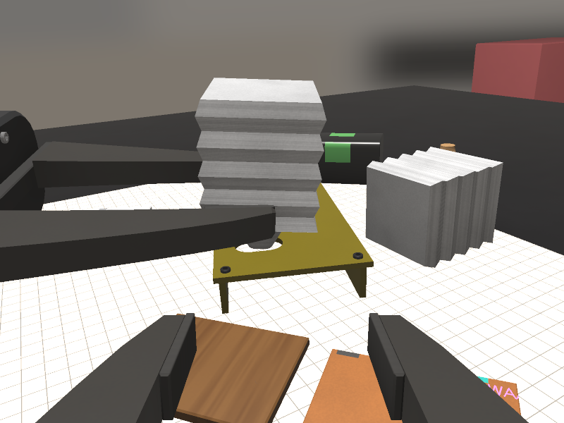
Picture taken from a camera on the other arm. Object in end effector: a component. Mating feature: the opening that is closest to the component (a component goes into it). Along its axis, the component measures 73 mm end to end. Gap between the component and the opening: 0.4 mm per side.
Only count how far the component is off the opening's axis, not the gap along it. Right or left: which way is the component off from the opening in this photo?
It's off to the right.

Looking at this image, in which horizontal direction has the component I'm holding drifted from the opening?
To the right.

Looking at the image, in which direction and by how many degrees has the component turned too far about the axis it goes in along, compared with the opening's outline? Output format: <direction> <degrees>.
clockwise 6

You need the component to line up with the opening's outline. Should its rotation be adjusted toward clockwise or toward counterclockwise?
It should be adjusted toward counterclockwise.

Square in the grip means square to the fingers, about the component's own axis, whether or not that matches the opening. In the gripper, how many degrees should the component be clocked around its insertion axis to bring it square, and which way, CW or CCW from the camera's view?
6° CCW

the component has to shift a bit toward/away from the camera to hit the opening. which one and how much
away, 5.7 mm

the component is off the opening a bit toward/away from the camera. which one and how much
toward, 5.7 mm

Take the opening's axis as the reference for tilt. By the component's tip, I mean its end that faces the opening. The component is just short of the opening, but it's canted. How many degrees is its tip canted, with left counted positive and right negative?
+5°

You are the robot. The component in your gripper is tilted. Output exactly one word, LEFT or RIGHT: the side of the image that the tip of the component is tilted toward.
LEFT

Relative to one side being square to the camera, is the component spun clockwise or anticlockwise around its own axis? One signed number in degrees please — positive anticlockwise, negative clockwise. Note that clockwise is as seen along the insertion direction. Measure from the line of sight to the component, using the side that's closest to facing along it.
-1

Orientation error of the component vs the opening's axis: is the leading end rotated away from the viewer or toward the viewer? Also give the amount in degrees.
5° away
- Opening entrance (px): [258, 244]
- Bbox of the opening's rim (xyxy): [234, 236, 282, 252]
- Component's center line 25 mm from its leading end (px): [261, 197]
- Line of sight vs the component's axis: 59°
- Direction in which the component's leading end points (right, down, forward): [-0.03, 0.90, 0.44]
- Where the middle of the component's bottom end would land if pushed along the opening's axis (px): [260, 249]
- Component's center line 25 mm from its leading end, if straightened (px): [256, 195]
